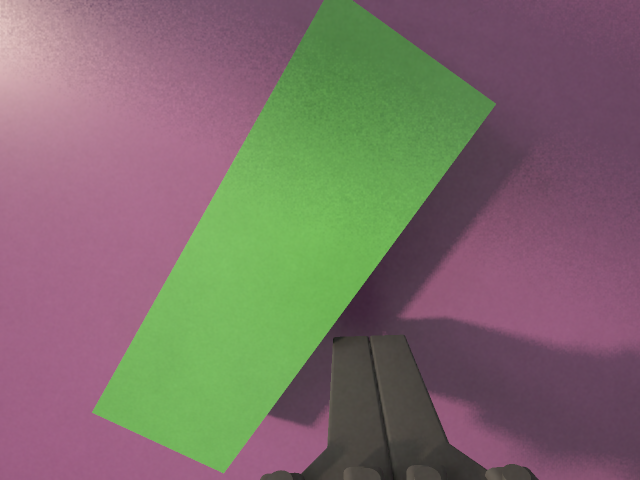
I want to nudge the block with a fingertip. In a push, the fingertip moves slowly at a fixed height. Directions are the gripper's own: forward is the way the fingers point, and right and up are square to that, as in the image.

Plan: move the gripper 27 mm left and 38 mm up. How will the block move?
It slides along with almost no turn.
